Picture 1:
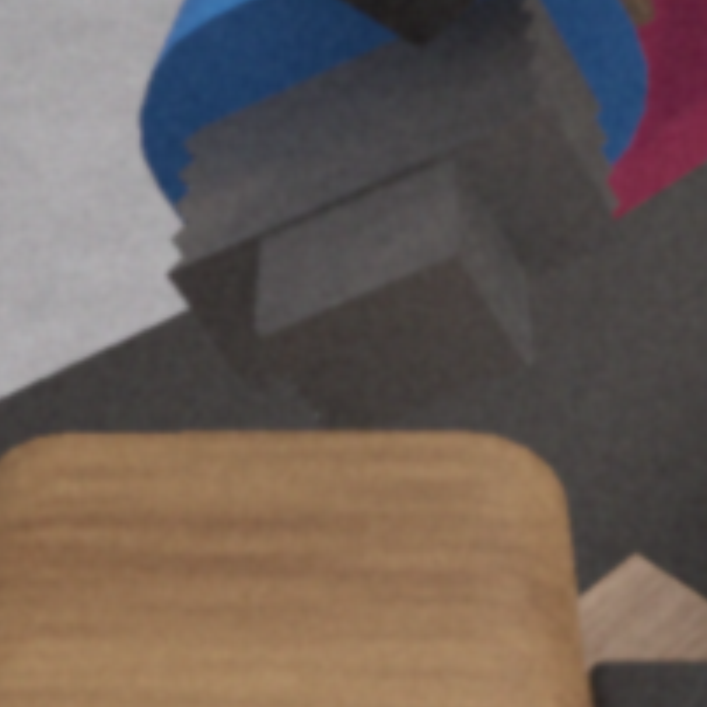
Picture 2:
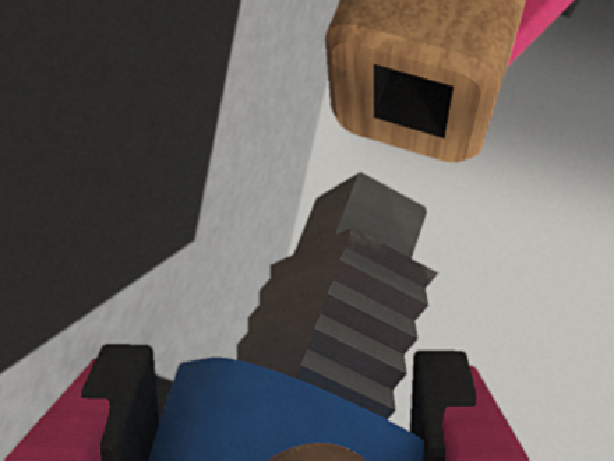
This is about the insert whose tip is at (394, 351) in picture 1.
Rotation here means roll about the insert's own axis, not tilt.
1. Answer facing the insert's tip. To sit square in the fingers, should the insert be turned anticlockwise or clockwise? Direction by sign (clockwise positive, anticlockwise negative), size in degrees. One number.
25
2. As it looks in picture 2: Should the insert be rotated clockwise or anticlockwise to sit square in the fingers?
anticlockwise
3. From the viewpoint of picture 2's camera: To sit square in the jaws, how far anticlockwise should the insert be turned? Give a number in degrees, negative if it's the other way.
25
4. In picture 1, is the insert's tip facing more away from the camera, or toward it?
toward
